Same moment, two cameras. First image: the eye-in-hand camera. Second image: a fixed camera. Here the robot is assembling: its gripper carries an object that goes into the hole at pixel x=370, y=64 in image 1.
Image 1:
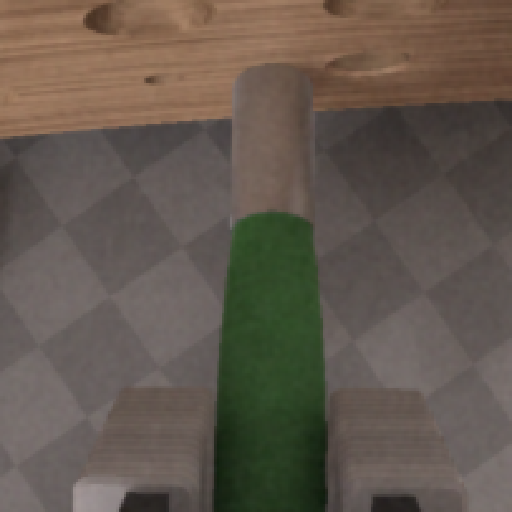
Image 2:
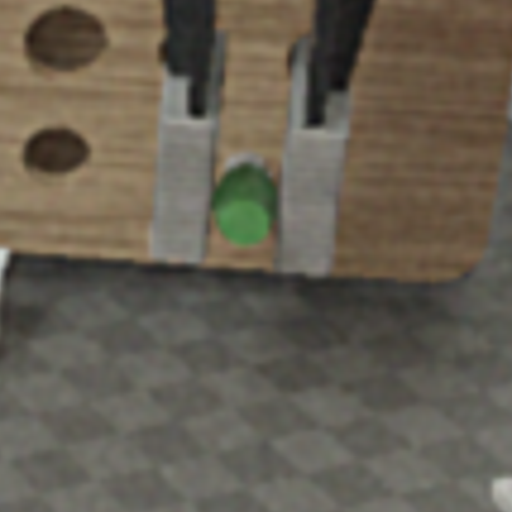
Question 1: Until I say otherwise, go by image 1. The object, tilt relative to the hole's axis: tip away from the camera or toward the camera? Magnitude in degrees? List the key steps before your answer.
If it were straight, the object would be seen about 75° from end-on
It's seen about 54° from end-on
Its tail end leans 75 - 54 = 21° toward the camera, so its tip points away from the camera
Answer: 21 degrees away
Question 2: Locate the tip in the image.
[272, 85]
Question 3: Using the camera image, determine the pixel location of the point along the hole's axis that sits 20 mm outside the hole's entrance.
[388, 254]
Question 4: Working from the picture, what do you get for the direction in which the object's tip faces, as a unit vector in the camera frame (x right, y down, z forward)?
[0.04, -0.92, 0.38]
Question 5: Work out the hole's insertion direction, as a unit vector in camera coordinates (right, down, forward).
[-0.07, -1.00, 0.03]
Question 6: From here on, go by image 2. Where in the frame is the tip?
[247, 174]
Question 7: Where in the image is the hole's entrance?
[307, 173]
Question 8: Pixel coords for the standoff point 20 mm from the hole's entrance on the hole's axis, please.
[315, 229]
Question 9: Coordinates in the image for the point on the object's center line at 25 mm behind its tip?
[246, 190]
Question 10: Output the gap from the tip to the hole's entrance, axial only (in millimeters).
1.6
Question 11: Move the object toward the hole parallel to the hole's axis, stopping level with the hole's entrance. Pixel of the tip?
[246, 170]
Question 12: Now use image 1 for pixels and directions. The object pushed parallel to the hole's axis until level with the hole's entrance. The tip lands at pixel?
[271, 71]
